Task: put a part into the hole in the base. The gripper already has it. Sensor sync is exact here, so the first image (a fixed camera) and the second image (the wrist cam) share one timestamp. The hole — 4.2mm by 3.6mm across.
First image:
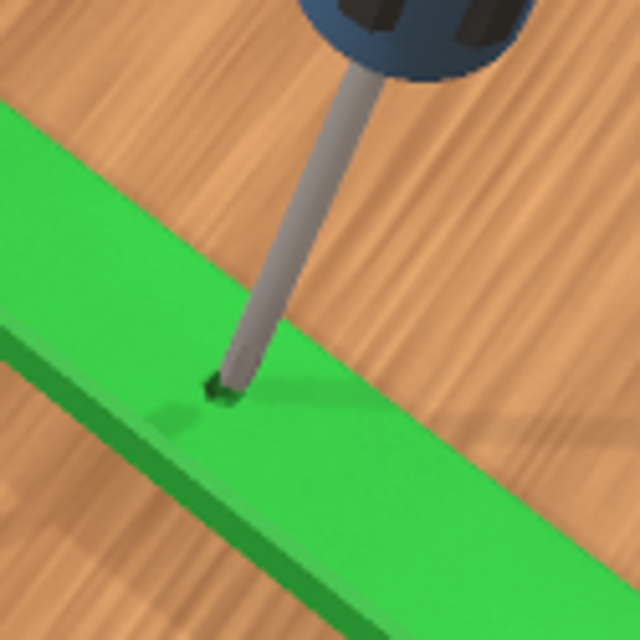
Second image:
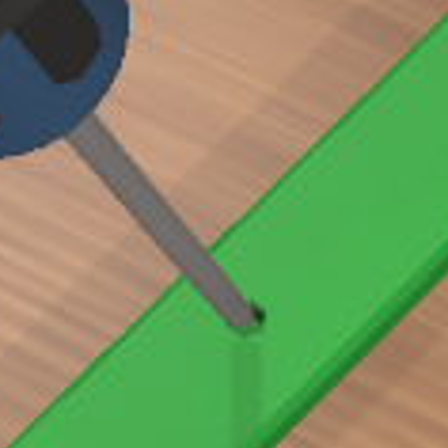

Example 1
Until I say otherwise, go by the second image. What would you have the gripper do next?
Tilt the part's rear end 12° right and 6° farther from the camera, pivoting on its tip. Move the part 0.7 mm right and 0.8 mm farther from the camera. Then push it straight in.

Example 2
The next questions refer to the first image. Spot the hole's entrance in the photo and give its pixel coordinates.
(224, 387)

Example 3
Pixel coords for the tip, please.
(235, 375)

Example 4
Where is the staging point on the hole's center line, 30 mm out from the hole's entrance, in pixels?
(247, 181)

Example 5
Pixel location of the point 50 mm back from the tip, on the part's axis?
(344, 125)

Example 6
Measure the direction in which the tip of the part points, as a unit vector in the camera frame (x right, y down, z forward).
[-0.08, 0.53, 0.84]

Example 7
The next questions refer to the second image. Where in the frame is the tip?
(239, 315)

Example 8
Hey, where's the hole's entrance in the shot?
(246, 318)

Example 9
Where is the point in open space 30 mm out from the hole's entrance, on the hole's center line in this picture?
(238, 195)

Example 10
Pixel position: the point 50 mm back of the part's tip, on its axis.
(104, 155)

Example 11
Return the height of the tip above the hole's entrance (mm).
2.8 mm

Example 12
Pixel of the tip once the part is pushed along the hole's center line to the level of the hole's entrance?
(239, 325)

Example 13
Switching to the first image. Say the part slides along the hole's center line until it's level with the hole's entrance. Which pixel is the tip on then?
(233, 394)

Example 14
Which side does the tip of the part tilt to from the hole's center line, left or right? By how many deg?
Left, 8°

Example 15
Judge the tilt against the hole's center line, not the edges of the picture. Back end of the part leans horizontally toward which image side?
Right
